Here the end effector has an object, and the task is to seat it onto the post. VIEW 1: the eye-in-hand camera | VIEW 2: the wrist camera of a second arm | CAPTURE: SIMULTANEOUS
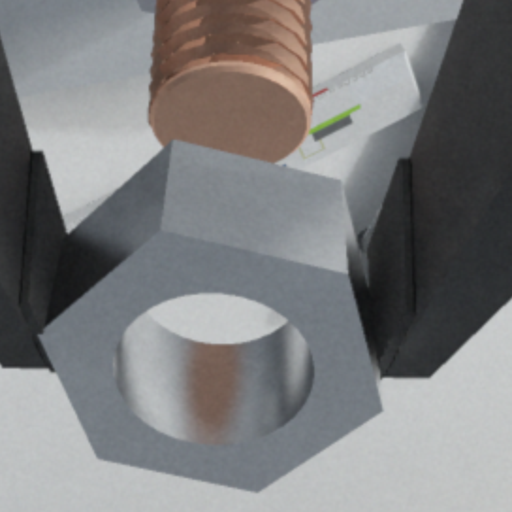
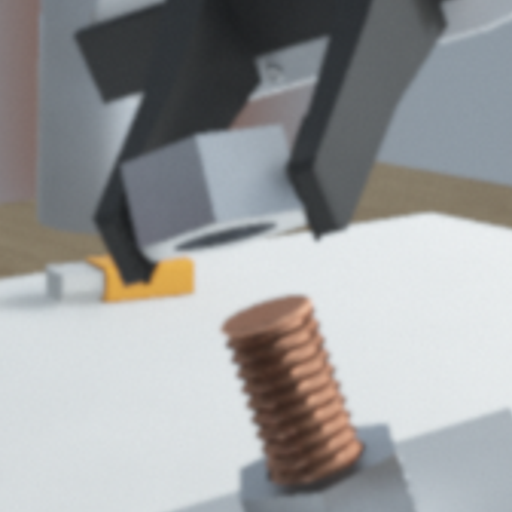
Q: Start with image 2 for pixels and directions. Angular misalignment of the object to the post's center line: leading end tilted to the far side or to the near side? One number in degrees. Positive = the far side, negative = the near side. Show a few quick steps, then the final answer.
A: If it were straight, the object would be seen about 79° from end-on
It's seen about 98° from end-on
Its tail end leans 98 - 79 = 19° to the far side, so its leading end points to the near side
Answer: -19

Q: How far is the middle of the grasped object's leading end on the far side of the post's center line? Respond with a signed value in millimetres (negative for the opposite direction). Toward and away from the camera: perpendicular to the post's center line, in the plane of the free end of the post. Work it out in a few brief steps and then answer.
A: Image 2: leading end at (225,237), post at (264,311)
Image 1: leading end at (219,274), post at (230,124)
Let g be the gap along the axis, d the offset away from image 2's camera, and s the offset to the right in image 2
s ≈ -2.6 mm
In image 2 it looks 15.9 mm out along the axis: 0.97 g + 0.24 d = 15.9
In image 1 it looks 16.9 mm out along the axis: 0.76 g - 0.61 d - 0.21 s = 16.9
Solving: g = 17.6 mm, d = -4.9 mm
Answer: -4.9

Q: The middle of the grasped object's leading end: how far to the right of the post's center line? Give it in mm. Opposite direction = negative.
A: -2.6
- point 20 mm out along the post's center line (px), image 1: (227,266)
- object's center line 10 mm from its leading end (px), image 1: (216,330)
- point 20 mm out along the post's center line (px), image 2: (232,216)
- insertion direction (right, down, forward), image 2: [0.33, 0.94, 0.06]
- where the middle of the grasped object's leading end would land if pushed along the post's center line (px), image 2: (254,321)
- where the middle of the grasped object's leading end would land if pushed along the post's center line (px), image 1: (222,153)

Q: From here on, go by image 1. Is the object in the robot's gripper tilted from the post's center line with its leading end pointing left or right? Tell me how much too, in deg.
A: right, 1 degree

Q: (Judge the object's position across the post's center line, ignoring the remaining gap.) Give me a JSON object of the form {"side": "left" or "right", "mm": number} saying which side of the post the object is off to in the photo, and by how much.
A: {"side": "left", "mm": 0.8}

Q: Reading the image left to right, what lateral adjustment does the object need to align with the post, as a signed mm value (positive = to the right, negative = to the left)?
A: +0.8 mm

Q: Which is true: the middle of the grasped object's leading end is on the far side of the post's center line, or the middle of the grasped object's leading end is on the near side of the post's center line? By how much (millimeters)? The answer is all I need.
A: far side, 5.4 mm
